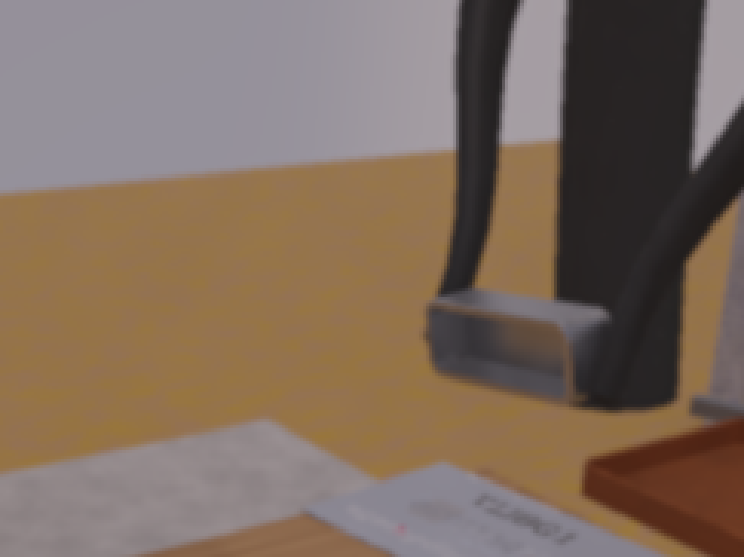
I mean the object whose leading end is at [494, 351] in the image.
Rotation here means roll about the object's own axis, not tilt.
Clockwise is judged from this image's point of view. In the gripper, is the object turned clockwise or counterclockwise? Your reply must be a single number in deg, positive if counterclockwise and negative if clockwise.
4.7
